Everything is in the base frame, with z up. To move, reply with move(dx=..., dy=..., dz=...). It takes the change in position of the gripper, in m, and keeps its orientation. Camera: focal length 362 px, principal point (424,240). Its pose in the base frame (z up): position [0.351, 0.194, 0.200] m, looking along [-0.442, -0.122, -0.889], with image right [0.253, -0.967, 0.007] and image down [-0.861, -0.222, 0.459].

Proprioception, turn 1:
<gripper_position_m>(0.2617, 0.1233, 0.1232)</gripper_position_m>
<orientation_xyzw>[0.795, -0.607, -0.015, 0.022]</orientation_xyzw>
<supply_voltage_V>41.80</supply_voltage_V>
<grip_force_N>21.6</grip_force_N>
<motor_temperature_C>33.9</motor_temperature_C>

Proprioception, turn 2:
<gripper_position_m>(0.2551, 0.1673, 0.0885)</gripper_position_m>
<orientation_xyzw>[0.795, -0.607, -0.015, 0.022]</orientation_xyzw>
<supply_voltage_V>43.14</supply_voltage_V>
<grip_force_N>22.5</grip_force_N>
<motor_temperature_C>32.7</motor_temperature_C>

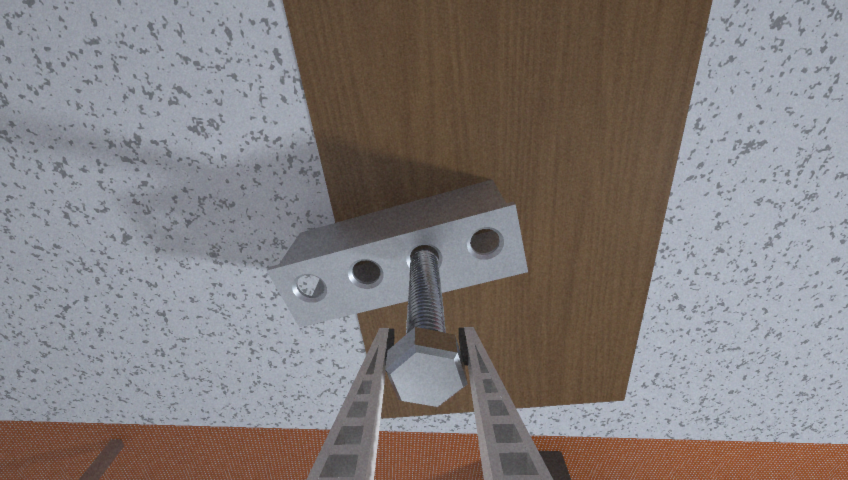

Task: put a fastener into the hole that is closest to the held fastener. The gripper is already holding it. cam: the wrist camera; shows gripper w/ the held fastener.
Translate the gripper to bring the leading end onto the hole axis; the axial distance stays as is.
move(dx=-0.0027, dy=-0.0008, dz=0.0000)

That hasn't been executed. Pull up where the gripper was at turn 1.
(0.2617, 0.1233, 0.1232)

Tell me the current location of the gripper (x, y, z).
(0.2551, 0.1673, 0.0885)

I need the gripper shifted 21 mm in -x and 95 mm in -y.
move(dx=-0.0210, dy=-0.0950, dz=0.0000)
